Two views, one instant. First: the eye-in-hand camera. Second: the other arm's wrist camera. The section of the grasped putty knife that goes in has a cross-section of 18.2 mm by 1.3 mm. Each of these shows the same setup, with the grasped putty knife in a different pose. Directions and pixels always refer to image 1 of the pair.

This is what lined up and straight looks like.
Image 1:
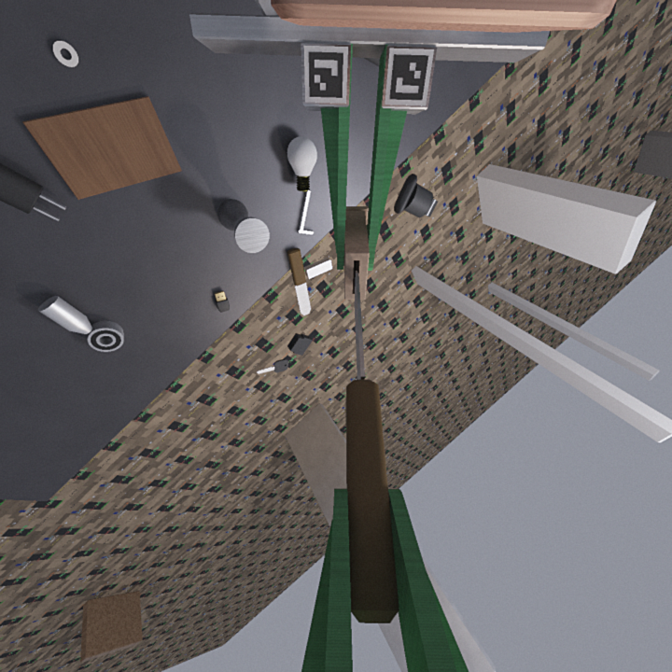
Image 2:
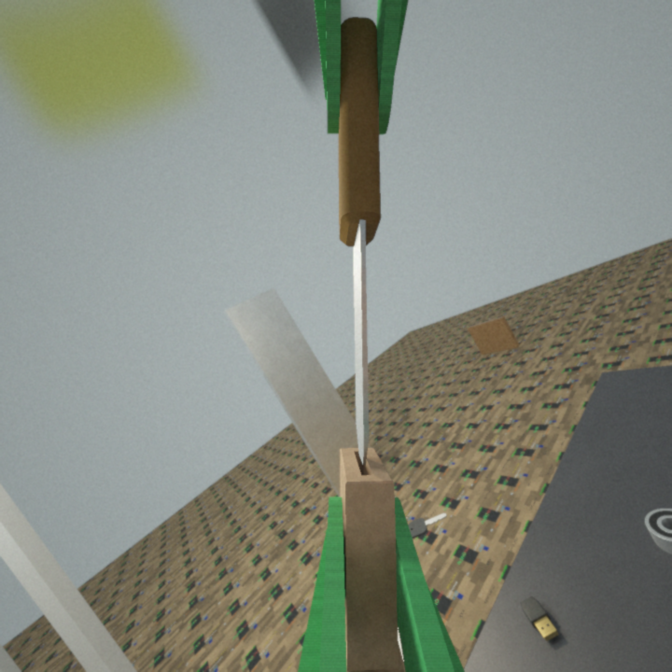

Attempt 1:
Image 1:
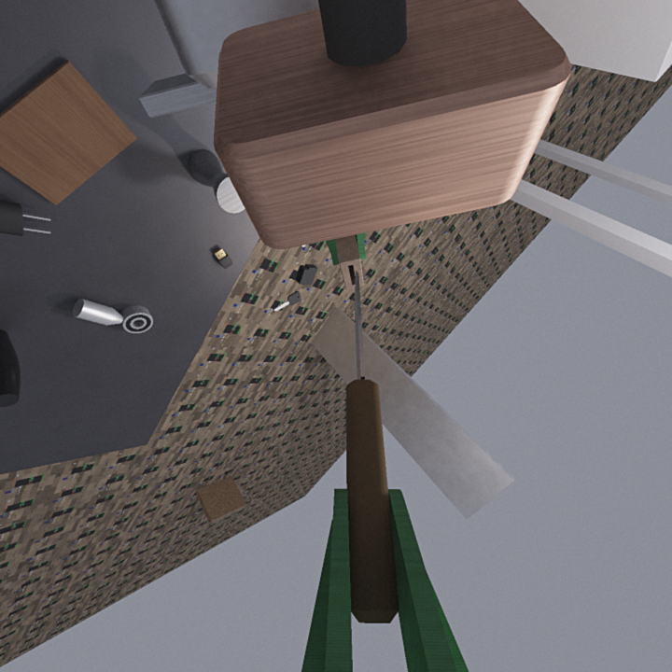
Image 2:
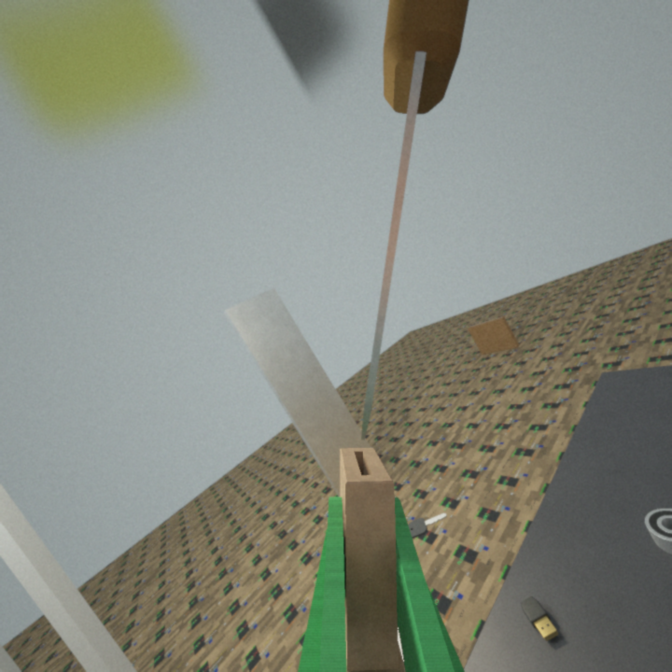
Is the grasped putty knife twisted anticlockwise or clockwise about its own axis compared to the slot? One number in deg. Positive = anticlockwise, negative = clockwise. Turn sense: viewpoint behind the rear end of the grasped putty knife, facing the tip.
-9.9

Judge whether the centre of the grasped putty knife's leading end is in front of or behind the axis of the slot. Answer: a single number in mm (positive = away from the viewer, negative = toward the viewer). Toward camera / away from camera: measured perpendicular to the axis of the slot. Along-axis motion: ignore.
-15

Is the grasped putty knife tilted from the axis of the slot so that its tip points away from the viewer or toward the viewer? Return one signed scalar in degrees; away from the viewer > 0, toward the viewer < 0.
20.8
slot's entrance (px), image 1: [352, 275]

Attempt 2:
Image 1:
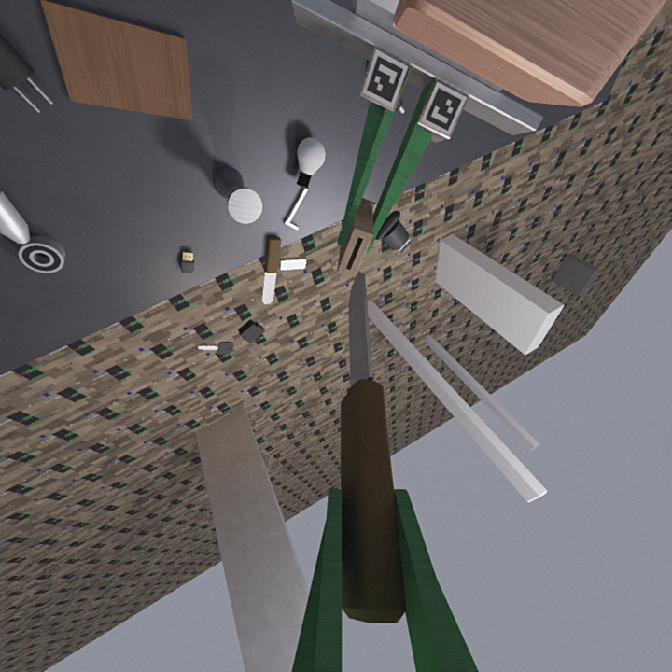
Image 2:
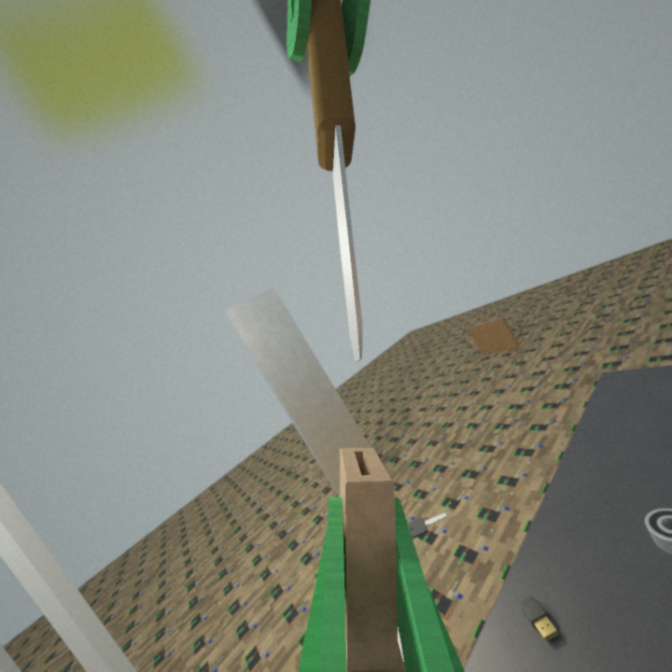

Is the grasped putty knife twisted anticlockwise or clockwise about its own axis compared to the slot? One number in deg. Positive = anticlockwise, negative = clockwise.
1.1

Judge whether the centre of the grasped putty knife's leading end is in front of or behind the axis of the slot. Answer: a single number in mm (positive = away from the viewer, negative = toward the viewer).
-2

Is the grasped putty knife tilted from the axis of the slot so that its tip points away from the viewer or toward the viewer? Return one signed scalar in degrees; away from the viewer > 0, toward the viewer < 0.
-4.7
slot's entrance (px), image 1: [354, 254]

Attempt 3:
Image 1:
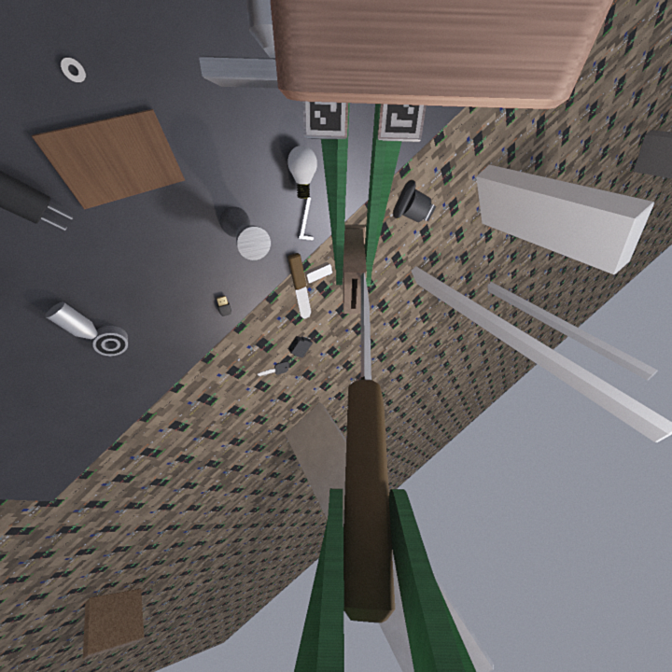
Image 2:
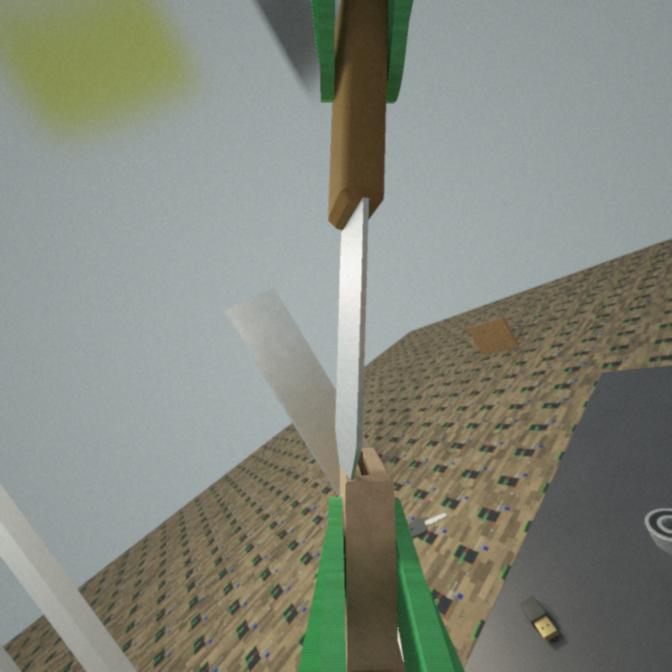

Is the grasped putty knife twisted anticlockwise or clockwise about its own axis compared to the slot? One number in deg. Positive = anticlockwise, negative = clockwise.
12.0

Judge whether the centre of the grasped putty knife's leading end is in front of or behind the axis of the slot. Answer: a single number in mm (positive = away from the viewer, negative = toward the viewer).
-9

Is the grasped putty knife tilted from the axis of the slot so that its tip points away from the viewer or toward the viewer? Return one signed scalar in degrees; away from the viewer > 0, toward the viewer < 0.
1.1
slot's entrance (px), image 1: [354, 294]

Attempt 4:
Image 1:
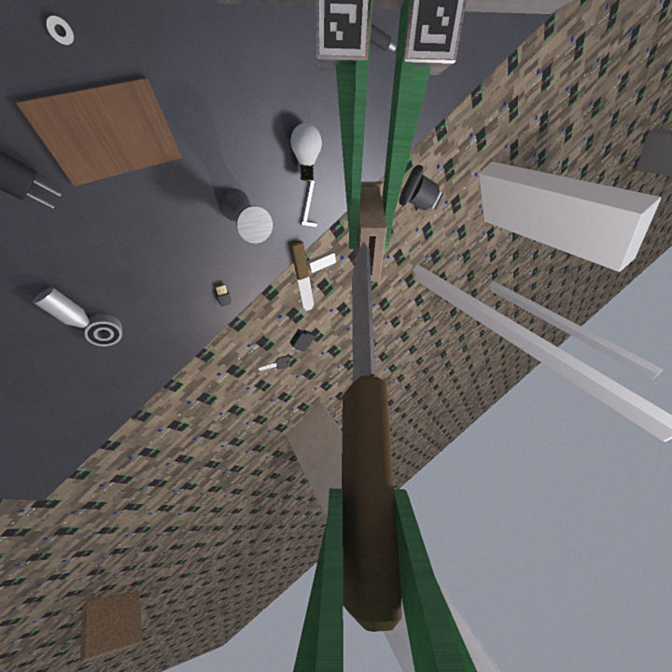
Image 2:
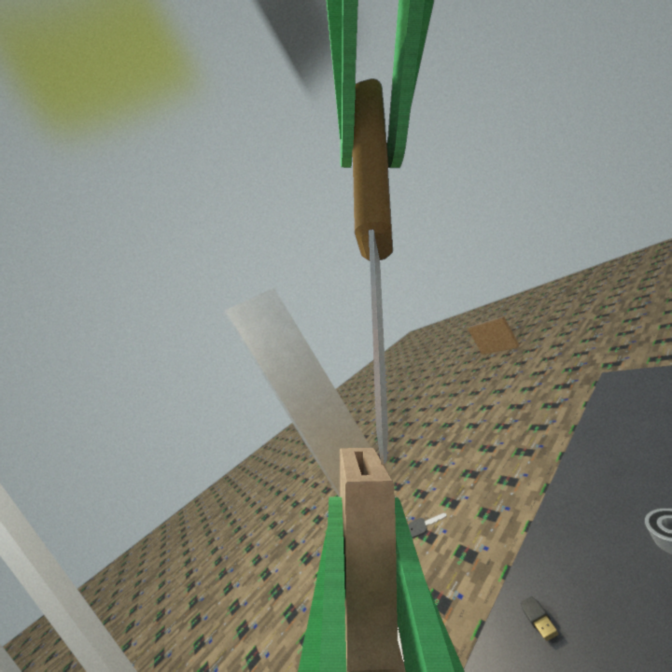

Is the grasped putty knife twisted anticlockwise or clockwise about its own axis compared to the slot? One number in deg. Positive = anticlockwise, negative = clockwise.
-15.5

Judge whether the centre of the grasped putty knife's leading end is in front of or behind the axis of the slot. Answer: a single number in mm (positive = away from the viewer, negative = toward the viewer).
-4

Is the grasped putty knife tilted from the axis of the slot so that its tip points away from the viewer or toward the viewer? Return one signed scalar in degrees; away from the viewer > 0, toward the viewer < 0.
-10.0
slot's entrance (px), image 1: [370, 256]
